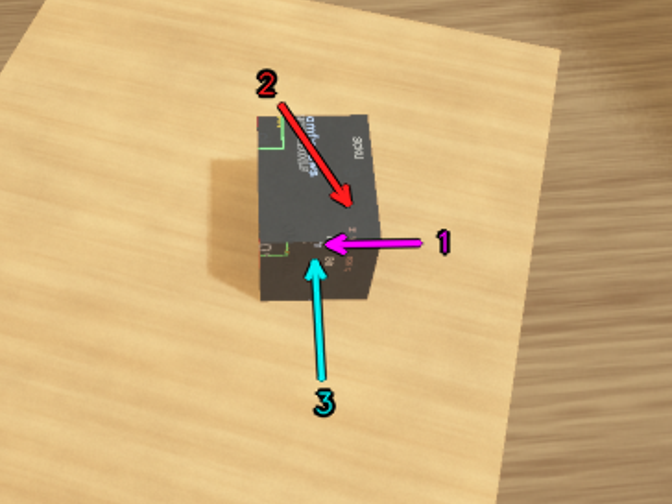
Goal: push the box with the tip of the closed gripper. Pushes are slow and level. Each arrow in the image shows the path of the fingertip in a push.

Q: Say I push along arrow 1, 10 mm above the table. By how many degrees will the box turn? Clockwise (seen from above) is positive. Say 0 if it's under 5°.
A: 18
